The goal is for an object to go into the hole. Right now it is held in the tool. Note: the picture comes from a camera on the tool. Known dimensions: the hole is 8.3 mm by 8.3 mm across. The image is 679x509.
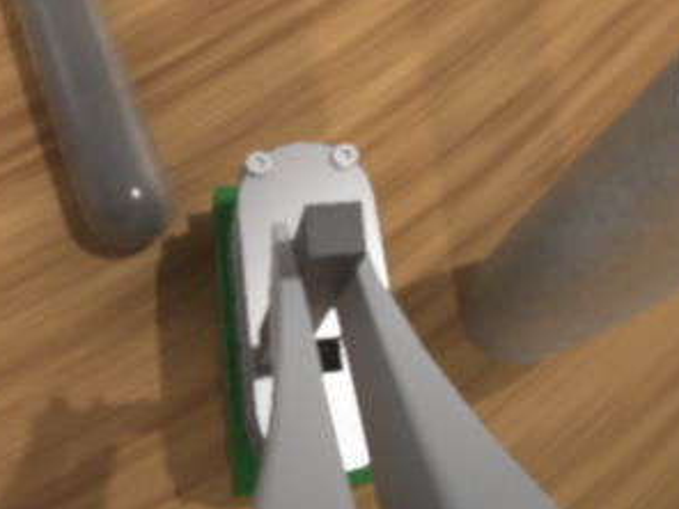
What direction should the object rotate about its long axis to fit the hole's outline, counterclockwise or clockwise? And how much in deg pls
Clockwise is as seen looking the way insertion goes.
counterclockwise, 3 deg
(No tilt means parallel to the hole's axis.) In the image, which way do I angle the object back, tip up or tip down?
Tip up
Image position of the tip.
x=277, y=347
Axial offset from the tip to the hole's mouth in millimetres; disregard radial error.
Can't tell exactly when looking along the axis: about 7 to 29 mm. A look from the side would help.
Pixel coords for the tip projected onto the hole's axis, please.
x=329, y=347
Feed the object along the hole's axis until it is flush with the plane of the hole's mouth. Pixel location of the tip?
x=272, y=355
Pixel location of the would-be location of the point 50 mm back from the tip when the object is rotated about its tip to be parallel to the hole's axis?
x=309, y=292
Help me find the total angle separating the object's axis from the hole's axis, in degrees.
2 deg
